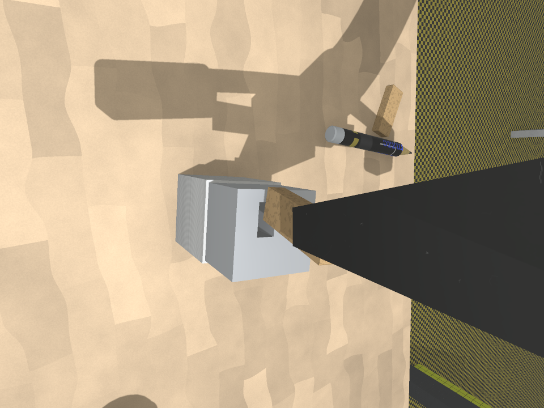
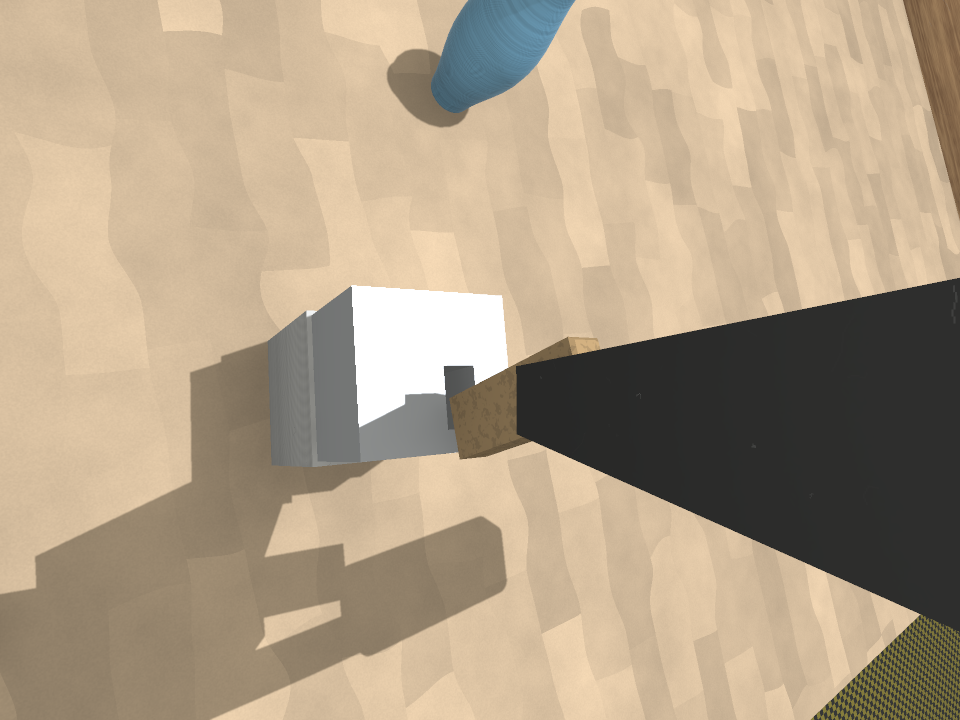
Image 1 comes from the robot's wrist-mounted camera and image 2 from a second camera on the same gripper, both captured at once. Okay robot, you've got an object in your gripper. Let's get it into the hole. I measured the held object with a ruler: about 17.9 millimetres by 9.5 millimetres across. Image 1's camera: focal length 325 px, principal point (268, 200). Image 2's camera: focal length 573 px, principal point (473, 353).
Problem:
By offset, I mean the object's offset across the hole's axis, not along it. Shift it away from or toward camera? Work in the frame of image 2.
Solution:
Away

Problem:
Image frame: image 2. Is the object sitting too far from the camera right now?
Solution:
No

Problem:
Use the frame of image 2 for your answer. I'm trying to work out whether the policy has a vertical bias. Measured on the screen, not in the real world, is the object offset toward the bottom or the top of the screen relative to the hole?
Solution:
Bottom

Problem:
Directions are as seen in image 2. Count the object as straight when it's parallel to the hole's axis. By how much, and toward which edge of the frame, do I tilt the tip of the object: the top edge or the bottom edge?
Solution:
10° toward the top edge

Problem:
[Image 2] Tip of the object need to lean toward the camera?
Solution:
No
